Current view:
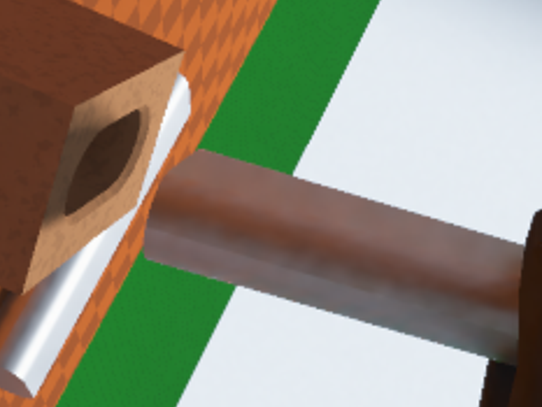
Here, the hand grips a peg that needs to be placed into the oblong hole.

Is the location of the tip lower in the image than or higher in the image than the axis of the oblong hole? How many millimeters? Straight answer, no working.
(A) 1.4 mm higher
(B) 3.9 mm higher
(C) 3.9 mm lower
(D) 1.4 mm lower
D
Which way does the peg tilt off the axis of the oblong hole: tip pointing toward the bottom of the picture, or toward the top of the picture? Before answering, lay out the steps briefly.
Tip at (175, 202)
30 mm back along its center line: (380, 262)
If it were straight, that would be at (372, 285)
The difference has a component of 24.5 px toward the top of the picture
At about 6.97 px/mm, that's 24.5 / 6.97 = 3.5 mm
Its tail end leans asin(3.5 / 30) = 7° that way, so its tip points toward the bottom of the picture
Answer: down
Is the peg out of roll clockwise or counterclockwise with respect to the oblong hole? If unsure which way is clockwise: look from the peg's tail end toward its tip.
clockwise
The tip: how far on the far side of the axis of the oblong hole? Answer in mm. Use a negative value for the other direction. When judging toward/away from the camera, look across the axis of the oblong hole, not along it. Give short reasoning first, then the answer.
Tip at (175, 202), oblong hole at (109, 163)
Gap along the axis ≈ 11.6 mm
Pushed straight in, it lands at (97, 169)
Its miss has a component of 9.0 px to the near side
Scale that way ≈ 1.99 px/mm
Offset = 9.0 / 1.99 = 4.5 mm
Answer: -4.5
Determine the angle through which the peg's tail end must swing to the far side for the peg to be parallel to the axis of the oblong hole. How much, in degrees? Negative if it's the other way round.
1
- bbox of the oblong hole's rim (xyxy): [68, 112, 147, 218]
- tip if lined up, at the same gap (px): (185, 195)
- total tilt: 7°
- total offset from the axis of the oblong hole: 4.8 mm
